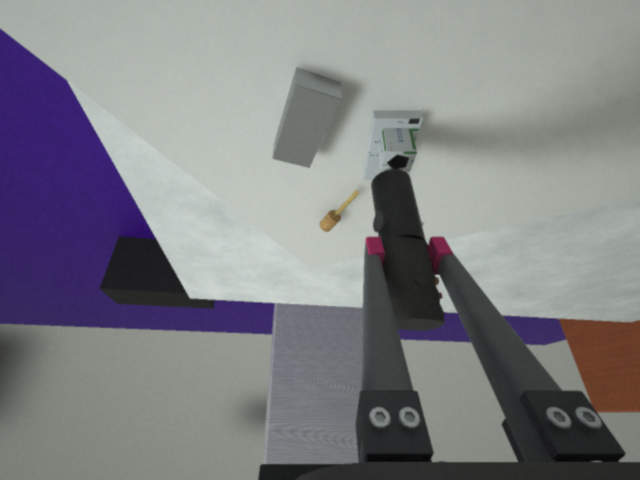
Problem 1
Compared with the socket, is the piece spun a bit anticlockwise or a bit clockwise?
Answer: clockwise
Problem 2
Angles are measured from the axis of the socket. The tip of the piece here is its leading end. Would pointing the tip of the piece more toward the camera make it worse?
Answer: No
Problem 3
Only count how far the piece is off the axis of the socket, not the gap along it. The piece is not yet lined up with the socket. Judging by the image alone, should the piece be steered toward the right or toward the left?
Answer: Toward the right
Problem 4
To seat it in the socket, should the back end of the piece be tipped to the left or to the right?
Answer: left
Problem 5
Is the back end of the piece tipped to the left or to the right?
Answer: right
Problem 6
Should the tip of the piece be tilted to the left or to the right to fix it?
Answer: The tip should be tilted to the right.
